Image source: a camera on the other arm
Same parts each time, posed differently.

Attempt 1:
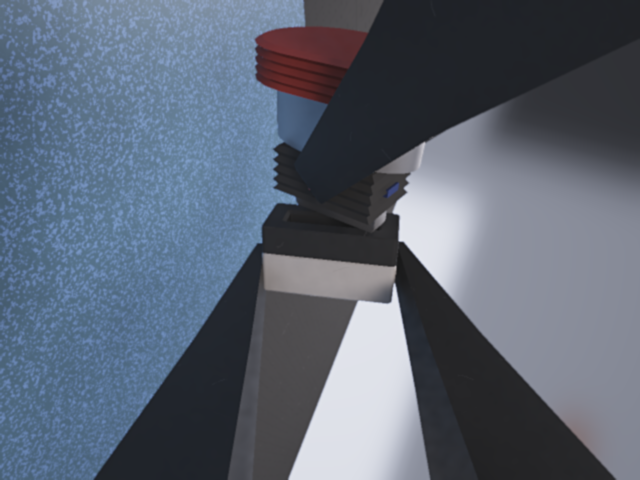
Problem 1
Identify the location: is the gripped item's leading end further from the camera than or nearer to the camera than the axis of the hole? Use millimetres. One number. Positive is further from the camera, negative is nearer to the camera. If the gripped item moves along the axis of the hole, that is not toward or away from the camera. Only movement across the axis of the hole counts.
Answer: 1
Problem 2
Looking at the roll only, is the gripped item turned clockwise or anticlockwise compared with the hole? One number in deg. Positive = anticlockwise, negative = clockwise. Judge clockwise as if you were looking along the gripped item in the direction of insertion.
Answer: -24

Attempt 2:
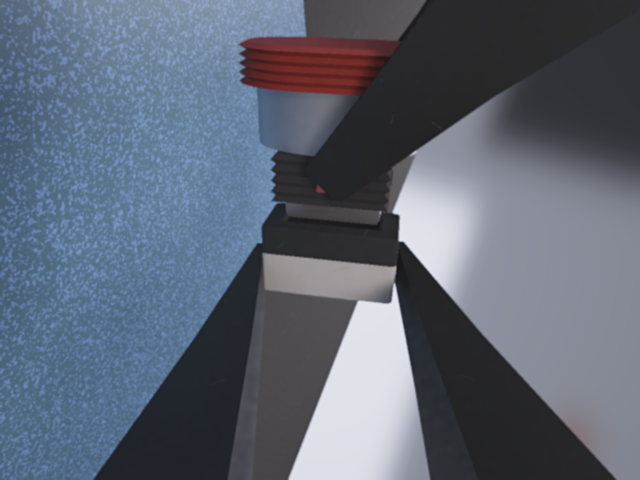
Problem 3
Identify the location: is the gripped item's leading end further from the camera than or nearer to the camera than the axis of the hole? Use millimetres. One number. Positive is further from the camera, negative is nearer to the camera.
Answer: 0
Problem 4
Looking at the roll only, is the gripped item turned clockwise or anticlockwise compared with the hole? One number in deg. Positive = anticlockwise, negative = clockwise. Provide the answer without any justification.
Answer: 0

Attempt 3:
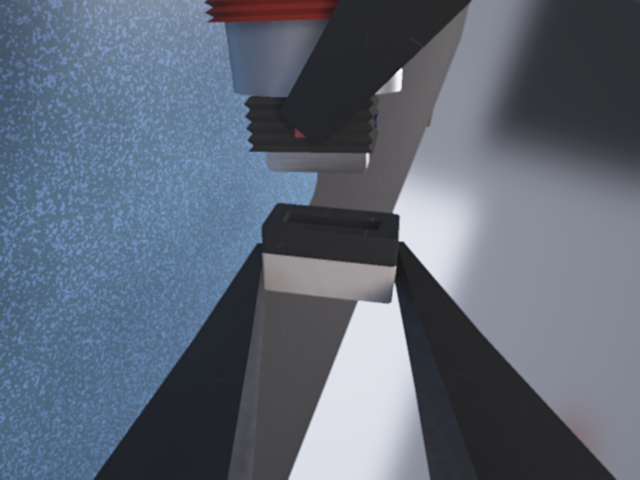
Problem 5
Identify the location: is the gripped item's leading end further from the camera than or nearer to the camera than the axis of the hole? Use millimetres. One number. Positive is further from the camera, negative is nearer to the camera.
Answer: -3
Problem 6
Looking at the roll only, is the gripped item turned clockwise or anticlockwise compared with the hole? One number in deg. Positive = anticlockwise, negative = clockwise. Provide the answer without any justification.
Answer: 0

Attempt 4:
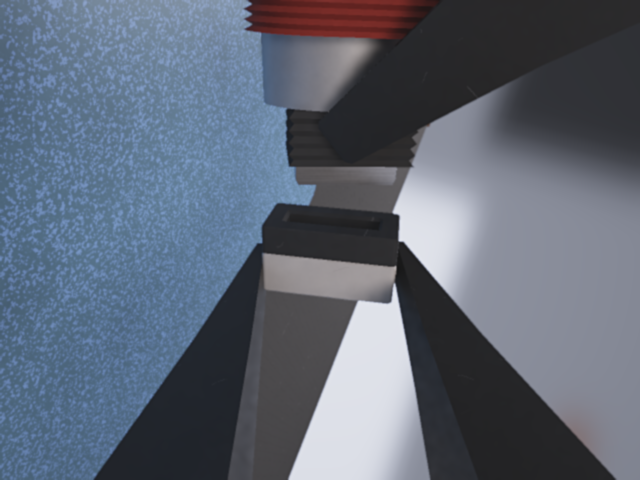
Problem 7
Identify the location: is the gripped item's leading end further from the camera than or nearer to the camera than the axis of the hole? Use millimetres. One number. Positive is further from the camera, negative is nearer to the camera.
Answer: -4
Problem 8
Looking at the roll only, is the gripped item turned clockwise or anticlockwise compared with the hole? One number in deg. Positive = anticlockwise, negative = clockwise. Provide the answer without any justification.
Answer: 15

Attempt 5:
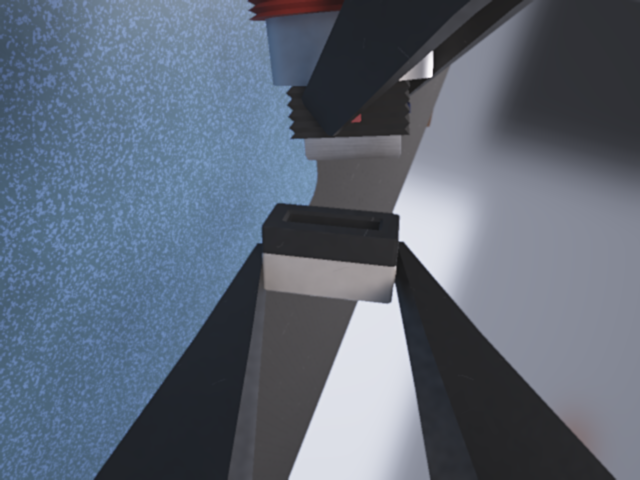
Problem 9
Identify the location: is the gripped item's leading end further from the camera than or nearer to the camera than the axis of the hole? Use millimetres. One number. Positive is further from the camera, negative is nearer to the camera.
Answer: 6
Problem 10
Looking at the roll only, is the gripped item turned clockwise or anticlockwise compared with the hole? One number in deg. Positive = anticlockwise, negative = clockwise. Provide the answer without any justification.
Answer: 1

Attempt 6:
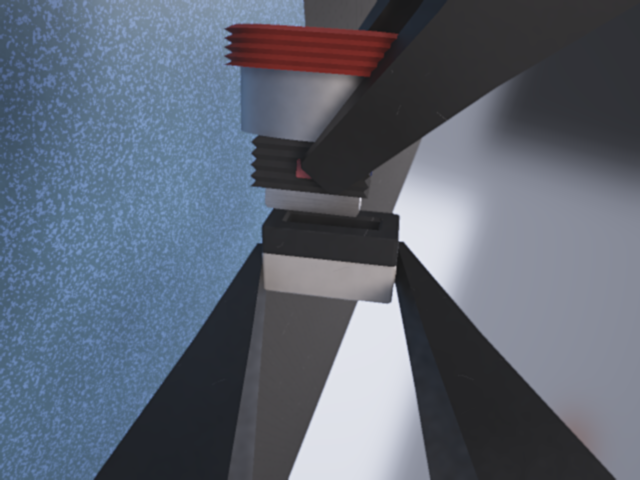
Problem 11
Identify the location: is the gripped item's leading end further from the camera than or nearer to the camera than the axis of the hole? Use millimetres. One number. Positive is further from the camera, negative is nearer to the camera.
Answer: -1
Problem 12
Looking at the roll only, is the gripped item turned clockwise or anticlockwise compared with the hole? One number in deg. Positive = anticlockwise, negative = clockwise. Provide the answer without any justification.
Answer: 1

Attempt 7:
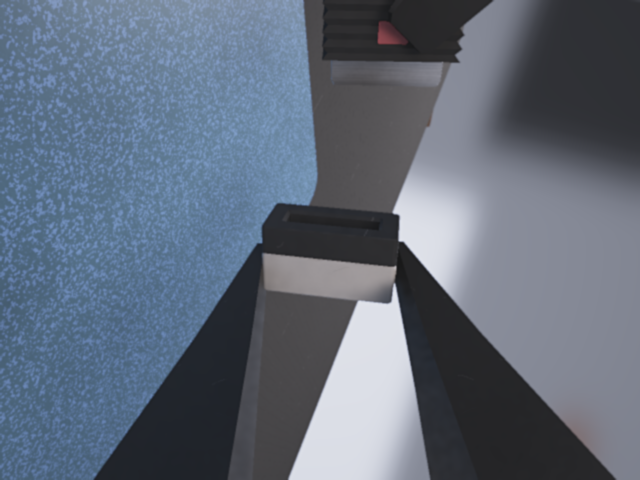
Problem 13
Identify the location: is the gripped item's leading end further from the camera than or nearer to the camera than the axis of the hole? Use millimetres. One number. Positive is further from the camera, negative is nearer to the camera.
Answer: -1
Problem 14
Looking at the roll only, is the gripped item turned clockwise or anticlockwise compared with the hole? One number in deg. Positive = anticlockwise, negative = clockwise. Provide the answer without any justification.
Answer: 8

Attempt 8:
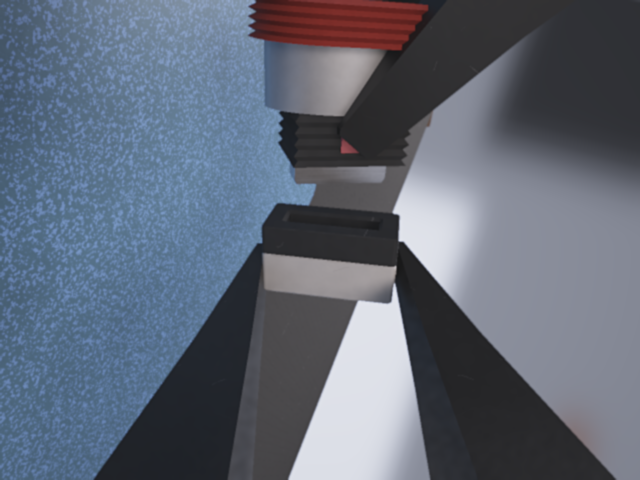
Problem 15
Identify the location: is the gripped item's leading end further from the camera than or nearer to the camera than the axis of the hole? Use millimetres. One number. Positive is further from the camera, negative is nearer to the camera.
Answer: 5
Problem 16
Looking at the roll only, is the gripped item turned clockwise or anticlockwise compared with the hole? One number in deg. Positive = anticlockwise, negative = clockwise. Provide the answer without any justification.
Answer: 24
